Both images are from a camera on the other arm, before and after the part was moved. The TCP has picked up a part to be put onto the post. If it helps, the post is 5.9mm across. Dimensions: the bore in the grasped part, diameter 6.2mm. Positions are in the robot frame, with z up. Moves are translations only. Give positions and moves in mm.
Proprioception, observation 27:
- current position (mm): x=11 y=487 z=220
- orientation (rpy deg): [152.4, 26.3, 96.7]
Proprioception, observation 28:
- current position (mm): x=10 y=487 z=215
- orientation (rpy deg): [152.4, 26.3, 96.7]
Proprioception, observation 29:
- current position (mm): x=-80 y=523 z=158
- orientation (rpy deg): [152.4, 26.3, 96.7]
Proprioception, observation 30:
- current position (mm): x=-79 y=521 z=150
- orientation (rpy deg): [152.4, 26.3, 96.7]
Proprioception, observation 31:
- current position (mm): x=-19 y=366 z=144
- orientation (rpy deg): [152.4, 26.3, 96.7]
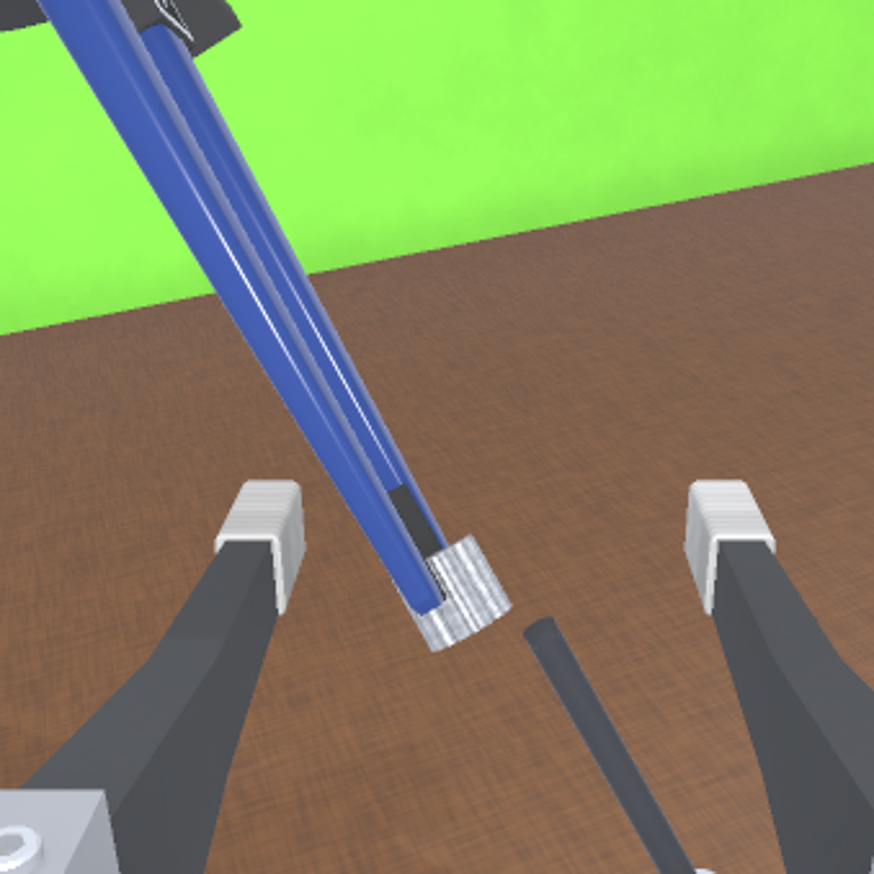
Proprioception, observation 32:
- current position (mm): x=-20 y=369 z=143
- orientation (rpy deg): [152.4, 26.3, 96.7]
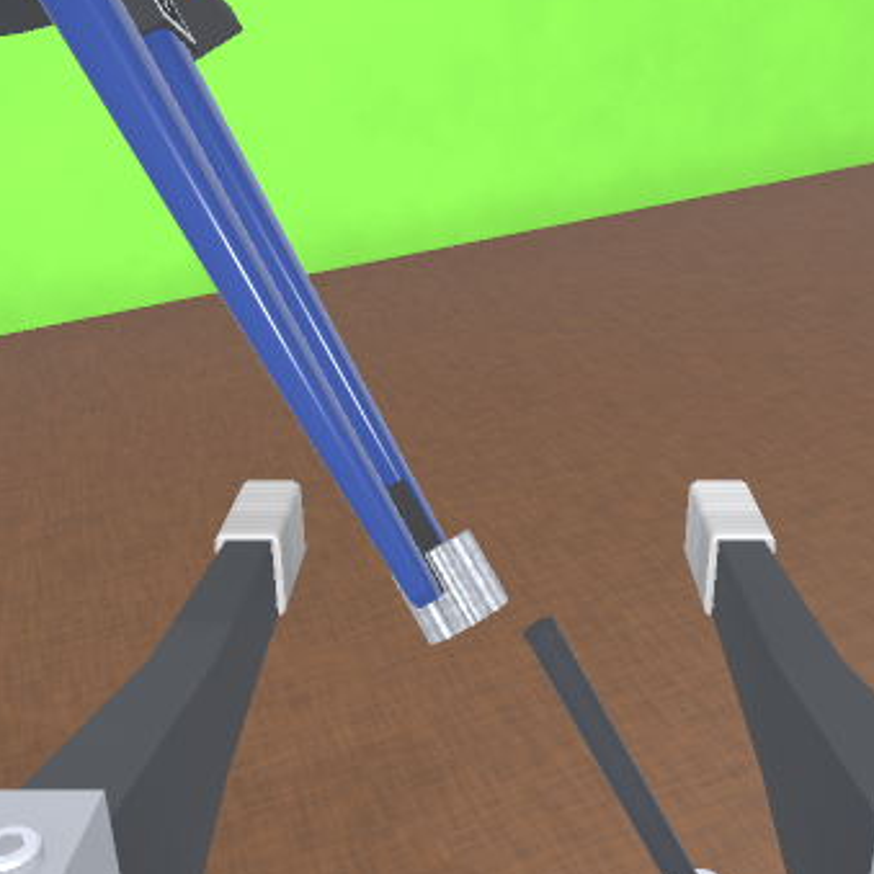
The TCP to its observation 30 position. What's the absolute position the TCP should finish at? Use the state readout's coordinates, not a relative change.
x=-79 y=521 z=150
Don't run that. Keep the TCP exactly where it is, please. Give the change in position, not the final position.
x=0 y=0 z=0
